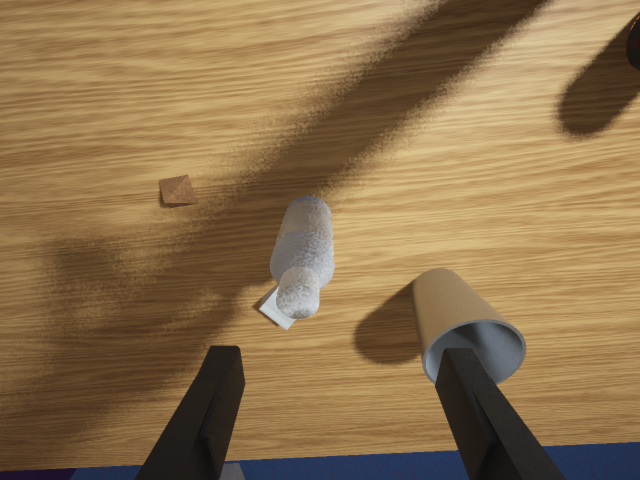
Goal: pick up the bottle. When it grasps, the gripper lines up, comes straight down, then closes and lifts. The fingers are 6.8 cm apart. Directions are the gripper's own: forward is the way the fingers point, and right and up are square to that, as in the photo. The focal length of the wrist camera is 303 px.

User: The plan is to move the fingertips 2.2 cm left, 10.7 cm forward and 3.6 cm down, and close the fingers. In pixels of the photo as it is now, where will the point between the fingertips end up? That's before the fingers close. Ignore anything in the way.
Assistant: [301, 280]

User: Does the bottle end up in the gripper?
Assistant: Yes.

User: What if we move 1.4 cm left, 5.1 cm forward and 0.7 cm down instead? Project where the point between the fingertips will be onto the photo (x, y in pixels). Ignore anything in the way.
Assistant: [307, 294]

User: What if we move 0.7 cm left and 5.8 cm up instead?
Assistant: [319, 211]

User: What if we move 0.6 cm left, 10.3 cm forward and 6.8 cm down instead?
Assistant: [323, 319]

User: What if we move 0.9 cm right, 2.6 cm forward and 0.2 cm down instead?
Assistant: [357, 320]

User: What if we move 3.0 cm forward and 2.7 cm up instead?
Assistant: [339, 256]

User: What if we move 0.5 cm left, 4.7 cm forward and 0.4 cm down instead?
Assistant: [326, 296]

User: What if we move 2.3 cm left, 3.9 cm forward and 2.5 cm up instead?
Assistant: [284, 250]
